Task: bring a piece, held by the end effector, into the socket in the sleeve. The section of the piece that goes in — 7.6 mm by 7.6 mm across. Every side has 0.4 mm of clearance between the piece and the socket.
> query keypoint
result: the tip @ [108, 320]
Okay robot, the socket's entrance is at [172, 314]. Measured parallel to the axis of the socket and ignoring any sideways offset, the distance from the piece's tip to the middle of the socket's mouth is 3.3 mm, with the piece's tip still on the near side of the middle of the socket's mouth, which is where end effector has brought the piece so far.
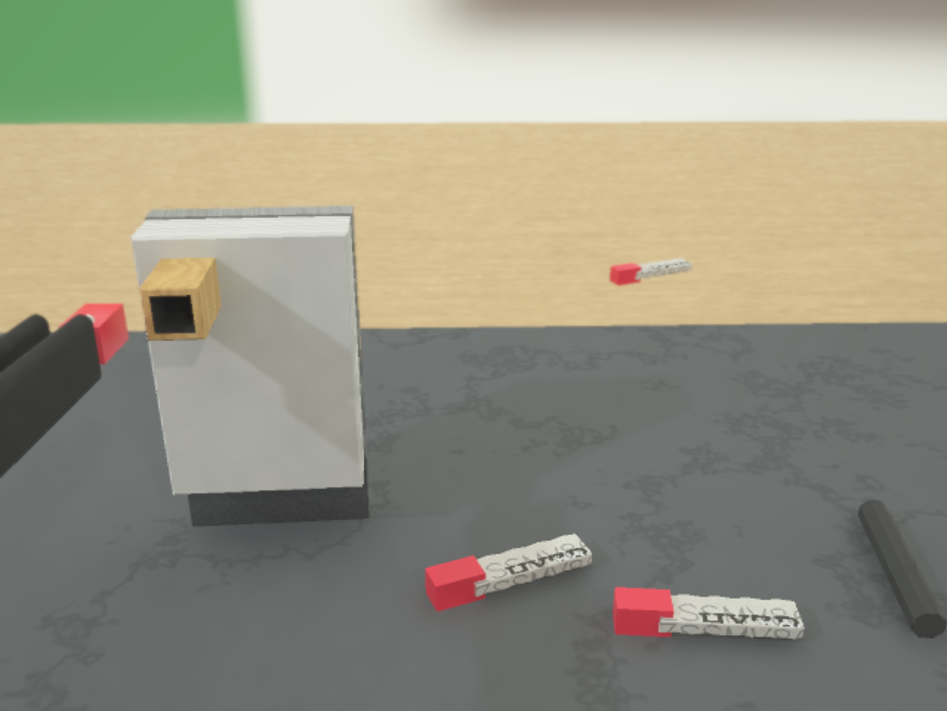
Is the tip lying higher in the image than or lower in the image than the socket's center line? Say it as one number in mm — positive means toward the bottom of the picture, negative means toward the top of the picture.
0

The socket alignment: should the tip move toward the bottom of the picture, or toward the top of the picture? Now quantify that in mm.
0 mm

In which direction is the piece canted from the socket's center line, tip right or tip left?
Right

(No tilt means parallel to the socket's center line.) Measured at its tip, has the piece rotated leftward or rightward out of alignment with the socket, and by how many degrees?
Rightward, 5°

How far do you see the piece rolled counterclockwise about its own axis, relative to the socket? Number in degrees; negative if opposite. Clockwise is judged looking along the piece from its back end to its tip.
0

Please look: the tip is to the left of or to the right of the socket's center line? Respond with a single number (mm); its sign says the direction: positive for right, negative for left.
-12

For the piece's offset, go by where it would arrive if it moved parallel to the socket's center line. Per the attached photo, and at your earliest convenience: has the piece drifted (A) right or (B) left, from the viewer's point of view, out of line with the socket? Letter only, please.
B

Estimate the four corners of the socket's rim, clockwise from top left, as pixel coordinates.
[148, 296], [190, 295], [196, 332], [154, 334]

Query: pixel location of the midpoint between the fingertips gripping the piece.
[64, 348]

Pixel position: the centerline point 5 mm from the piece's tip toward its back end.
[98, 329]

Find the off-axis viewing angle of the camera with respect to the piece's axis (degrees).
31

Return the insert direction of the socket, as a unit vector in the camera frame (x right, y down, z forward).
[-0.08, -0.41, 0.91]

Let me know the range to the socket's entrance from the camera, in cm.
19.5 cm

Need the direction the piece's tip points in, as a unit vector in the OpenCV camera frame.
[0.01, -0.41, 0.91]

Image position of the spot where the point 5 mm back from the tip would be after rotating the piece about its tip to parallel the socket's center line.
[100, 329]

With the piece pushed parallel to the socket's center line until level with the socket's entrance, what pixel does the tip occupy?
[112, 314]
